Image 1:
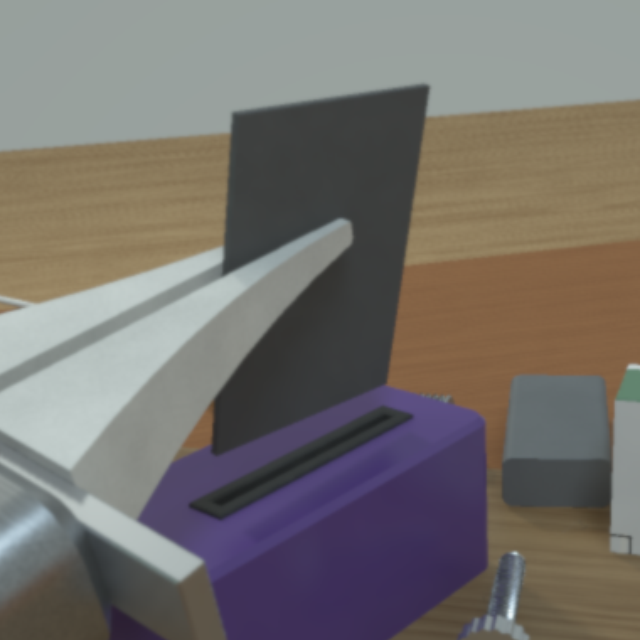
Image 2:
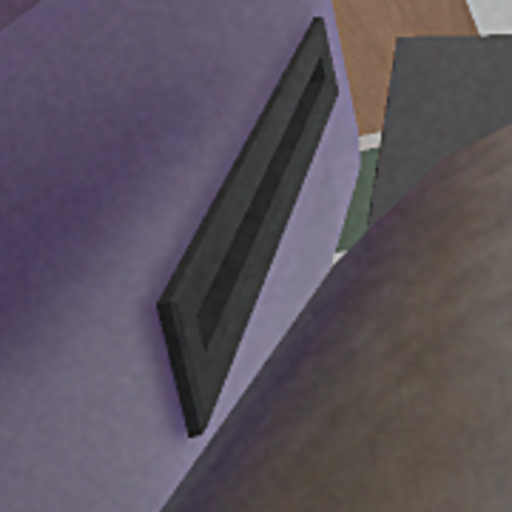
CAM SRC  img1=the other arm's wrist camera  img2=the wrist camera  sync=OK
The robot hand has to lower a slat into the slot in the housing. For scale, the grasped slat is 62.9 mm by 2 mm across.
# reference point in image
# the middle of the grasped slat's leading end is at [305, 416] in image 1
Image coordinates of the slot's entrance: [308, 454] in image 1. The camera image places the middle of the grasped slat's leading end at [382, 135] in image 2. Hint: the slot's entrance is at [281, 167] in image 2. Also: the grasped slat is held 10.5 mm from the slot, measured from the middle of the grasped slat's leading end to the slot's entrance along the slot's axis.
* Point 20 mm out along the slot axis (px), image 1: [302, 384]
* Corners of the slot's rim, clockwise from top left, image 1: [211, 500], [384, 412], [393, 415], [221, 504]
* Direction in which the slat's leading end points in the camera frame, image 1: [-0.15, 0.86, 0.50]
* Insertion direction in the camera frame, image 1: [0.03, 0.91, 0.42]
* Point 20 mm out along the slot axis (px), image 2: [471, 127]
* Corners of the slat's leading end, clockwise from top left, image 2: [396, 38], [396, 52], [359, 290], [359, 267]
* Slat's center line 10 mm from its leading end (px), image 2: [476, 131]
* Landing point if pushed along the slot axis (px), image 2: [281, 156]
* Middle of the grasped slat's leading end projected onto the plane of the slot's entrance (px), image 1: [308, 452]
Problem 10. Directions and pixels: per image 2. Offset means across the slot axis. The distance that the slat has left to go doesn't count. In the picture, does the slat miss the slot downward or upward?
It misses upward in the picture.
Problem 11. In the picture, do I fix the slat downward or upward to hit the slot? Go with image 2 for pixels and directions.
Fix it downward in the picture.
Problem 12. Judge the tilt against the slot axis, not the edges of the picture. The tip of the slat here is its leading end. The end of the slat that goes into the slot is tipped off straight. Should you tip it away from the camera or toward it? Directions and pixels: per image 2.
away
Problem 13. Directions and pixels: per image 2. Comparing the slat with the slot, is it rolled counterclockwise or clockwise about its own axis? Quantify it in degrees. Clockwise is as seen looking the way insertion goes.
0 degrees
